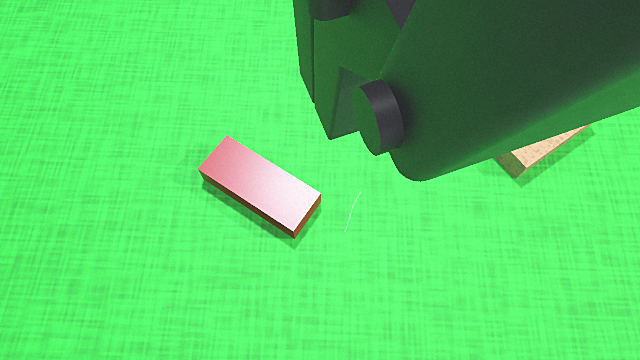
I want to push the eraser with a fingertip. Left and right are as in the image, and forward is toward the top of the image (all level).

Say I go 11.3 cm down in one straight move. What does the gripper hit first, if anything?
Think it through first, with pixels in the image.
Path of the gripper's tip: (378, 84) to (341, 266)
Height above the table: 13.9 cm to 2.6 cm
Nothing is in the way.
Answer: Nothing
